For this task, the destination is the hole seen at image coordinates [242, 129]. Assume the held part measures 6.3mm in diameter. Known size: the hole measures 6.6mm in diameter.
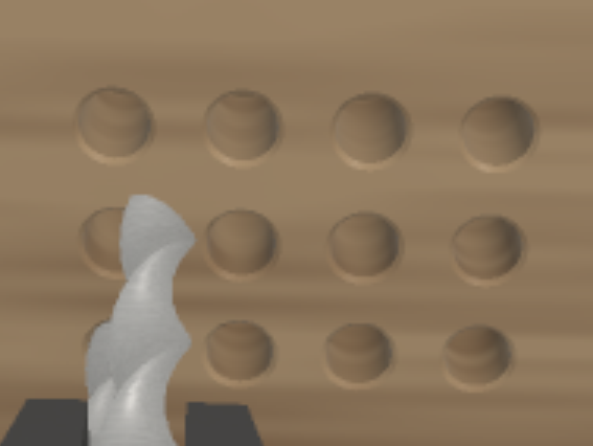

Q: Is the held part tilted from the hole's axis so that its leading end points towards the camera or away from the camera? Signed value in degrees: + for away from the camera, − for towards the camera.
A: -3.7
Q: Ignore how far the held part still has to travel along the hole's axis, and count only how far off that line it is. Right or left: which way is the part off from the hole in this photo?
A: It's off to the left.
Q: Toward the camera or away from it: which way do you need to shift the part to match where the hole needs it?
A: Toward
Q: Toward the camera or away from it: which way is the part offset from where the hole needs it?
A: Away
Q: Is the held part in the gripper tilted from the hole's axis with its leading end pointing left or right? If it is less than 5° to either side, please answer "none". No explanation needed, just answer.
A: none
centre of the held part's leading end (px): (159, 218)
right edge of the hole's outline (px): (278, 132)
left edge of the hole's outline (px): (207, 125)
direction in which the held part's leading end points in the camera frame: [-0.02, -0.58, 0.82]
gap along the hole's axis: 16.3 mm
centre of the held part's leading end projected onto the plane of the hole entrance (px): (169, 144)
